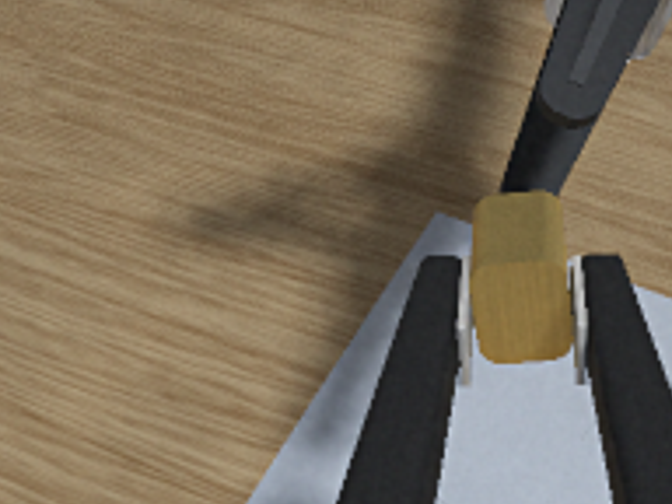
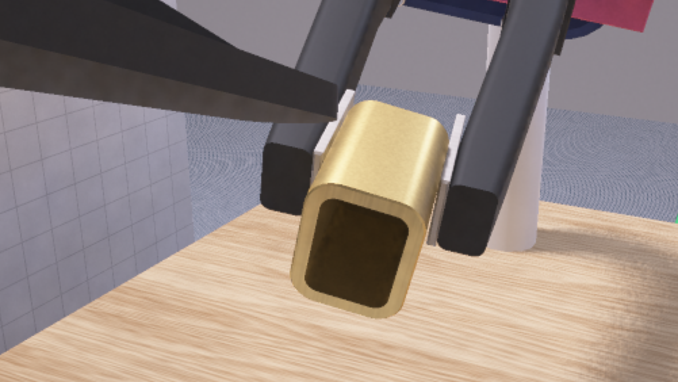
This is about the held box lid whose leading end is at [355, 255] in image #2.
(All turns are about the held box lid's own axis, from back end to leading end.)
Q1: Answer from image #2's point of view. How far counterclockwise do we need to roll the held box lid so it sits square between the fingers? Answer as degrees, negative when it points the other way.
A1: +5

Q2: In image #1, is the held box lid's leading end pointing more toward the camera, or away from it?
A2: away

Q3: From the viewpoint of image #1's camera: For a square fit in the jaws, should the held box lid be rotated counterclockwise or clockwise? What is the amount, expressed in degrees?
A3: clockwise, 5°

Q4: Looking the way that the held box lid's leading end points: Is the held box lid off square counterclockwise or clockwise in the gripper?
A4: counterclockwise
